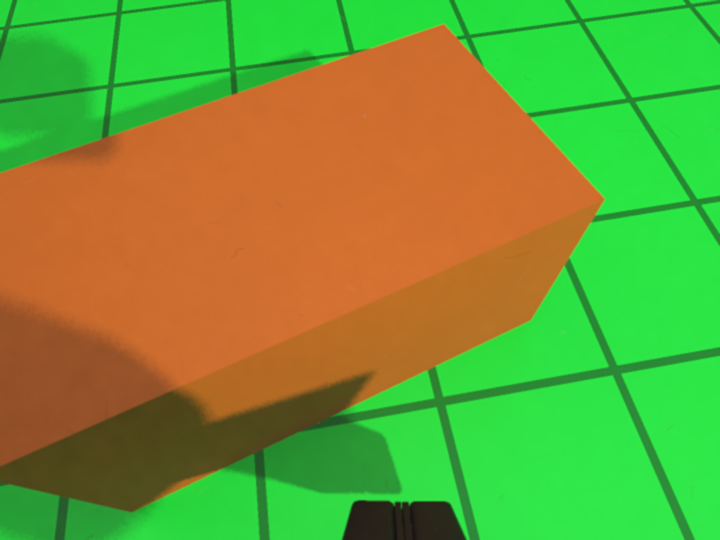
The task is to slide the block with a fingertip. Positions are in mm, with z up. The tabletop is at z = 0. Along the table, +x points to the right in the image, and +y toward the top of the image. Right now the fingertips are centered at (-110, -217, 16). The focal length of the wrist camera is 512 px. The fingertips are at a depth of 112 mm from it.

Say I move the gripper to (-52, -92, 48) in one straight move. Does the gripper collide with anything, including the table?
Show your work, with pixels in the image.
Path of the gripper's tip: (401, 524) to (593, 24)
Height above the table: 16 mm to 48 mm
After 39 mm, a finger hits the block at (421, 338).
Answer: Yes
